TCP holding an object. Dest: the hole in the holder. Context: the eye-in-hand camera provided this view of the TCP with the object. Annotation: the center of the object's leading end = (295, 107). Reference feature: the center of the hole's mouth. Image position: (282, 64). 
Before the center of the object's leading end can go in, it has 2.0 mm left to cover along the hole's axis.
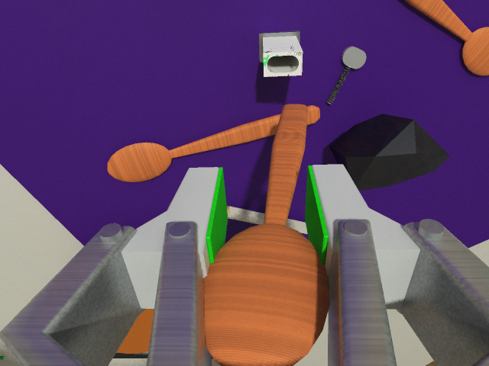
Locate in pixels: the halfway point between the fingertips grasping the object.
(265, 193)
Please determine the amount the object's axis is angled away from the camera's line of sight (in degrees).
18
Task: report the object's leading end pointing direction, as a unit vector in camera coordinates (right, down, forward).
[0.18, -0.50, 0.85]
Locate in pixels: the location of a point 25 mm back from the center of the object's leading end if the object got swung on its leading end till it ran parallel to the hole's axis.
(300, 127)
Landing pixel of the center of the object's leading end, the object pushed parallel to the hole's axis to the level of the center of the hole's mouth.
(295, 105)
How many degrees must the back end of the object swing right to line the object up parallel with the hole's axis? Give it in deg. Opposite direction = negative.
7
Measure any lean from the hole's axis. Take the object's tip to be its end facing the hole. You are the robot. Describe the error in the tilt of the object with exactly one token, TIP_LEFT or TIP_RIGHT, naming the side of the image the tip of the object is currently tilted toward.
TIP_RIGHT
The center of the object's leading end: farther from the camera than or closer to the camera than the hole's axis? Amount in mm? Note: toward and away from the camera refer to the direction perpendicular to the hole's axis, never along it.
22.6 mm farther
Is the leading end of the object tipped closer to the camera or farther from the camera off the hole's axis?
Farther
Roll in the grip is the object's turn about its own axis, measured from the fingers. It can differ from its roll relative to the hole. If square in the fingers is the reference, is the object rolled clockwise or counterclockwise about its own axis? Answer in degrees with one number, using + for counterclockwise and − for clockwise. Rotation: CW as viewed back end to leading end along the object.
0
